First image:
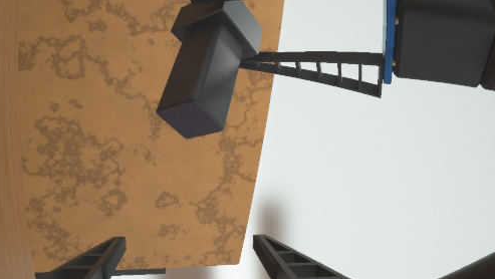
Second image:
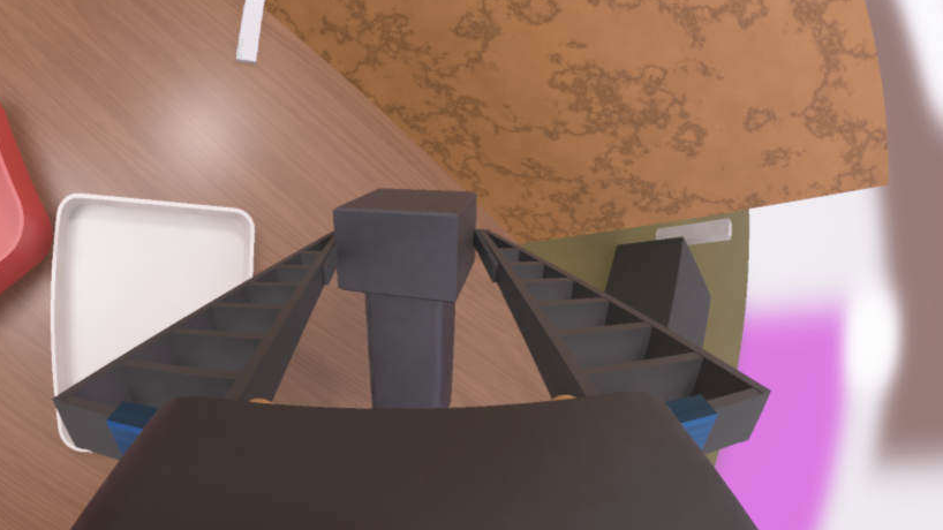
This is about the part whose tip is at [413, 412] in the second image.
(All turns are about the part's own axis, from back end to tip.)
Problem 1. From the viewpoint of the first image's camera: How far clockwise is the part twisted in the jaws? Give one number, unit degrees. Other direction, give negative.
-17
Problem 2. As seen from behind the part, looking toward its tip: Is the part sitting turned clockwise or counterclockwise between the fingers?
clockwise
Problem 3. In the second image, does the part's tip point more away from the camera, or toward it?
away
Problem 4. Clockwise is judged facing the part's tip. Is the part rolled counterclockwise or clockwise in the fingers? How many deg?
counterclockwise, 17 degrees
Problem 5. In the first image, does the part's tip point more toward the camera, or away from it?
toward
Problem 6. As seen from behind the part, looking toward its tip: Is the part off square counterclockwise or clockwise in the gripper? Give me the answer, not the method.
clockwise
